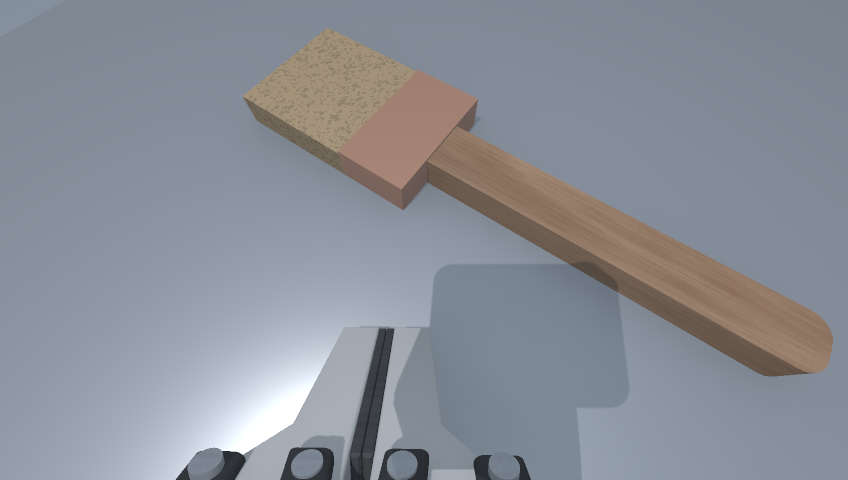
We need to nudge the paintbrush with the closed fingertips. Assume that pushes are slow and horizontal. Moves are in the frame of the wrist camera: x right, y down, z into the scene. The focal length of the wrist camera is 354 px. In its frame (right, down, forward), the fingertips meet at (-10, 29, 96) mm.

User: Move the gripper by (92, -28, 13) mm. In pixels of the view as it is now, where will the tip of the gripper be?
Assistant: (691, 243)

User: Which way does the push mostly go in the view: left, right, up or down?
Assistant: right

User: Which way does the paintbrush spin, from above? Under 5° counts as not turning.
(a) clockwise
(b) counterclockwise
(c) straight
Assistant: b

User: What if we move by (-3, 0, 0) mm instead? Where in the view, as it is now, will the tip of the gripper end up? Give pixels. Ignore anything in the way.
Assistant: (377, 346)

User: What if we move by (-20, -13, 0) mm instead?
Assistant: (313, 299)
